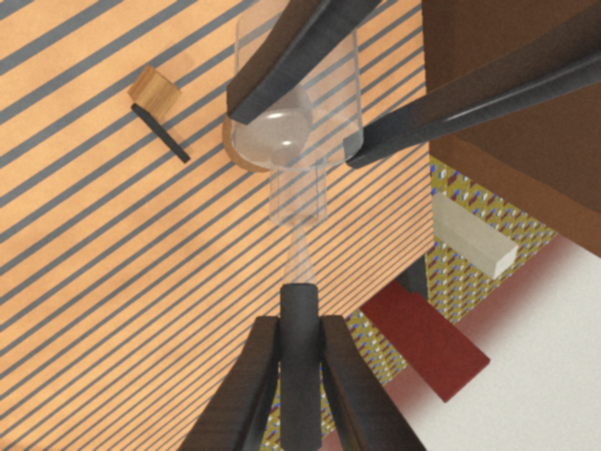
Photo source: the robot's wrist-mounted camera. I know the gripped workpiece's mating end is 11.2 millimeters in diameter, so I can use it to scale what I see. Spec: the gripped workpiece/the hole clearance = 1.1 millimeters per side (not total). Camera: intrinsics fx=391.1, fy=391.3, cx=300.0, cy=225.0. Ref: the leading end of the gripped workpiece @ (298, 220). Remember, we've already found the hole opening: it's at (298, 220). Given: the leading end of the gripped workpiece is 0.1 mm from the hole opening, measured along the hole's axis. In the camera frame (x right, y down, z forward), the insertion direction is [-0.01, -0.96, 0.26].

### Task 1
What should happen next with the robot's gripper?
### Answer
It's lined up and straight, so slide it straight in.

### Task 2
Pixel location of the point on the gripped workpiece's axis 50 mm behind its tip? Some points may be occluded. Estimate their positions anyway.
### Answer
(300, 381)

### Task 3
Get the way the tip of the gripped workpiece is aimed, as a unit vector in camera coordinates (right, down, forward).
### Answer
[-0.01, -0.96, 0.26]

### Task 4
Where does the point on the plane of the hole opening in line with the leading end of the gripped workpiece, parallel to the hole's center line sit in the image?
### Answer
(298, 220)

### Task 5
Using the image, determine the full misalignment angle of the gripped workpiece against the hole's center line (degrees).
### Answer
0.0 degrees
